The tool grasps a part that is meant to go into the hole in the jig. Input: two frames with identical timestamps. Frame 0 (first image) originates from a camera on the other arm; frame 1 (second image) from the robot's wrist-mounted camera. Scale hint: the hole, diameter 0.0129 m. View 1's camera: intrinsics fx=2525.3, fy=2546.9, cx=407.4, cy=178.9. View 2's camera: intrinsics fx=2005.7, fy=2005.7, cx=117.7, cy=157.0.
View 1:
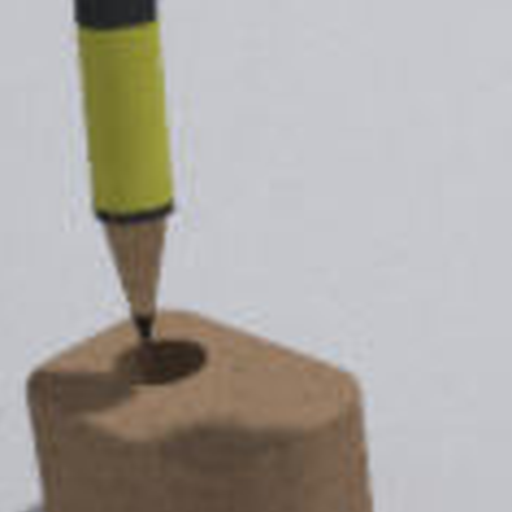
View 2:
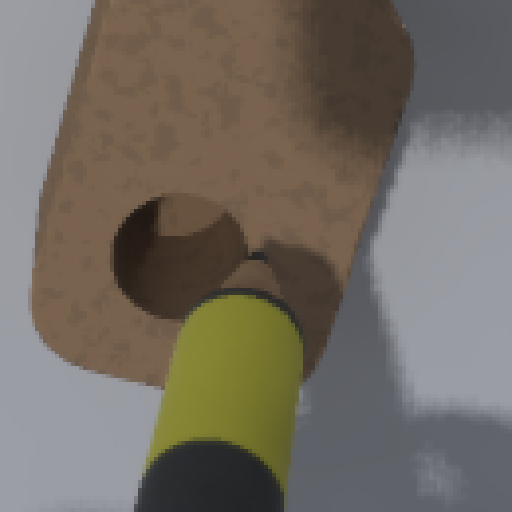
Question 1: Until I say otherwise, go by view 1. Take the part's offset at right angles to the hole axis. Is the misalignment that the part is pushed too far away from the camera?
No

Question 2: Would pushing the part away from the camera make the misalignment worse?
No

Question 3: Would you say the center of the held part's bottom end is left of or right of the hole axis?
Left

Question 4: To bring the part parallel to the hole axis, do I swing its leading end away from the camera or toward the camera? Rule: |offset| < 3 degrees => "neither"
Away

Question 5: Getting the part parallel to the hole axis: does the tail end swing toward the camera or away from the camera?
Toward
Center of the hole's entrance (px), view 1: (160, 361)
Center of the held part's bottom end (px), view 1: (145, 344)
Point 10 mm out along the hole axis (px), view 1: (150, 294)
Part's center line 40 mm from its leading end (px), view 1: (118, 37)
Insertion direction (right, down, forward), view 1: [0.08, 0.91, 0.42]
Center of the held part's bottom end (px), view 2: (258, 254)
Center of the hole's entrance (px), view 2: (179, 257)
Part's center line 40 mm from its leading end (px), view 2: (213, 487)
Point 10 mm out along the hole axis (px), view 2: (183, 300)
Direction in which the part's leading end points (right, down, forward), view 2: [0.14, -0.37, 0.92]
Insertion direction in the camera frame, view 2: [0.00, -0.33, 0.94]
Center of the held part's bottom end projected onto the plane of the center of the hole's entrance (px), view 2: (254, 227)
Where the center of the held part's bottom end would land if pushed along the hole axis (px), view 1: (152, 390)
